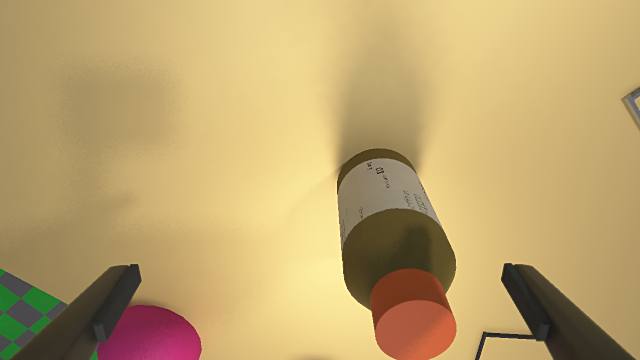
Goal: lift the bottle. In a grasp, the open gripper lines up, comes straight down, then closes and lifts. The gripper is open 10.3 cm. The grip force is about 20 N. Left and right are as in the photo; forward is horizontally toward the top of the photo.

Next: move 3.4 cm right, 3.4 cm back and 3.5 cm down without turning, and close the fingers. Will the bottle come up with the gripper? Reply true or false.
true

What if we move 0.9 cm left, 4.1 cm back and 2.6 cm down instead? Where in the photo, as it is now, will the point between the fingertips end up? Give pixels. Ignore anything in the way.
[297, 317]

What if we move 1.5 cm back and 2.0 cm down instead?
[320, 272]

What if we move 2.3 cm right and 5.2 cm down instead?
[379, 189]

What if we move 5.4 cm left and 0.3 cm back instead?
[135, 279]

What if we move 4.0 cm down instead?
[320, 205]

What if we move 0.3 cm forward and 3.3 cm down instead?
[320, 207]

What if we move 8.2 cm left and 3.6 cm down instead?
[93, 210]
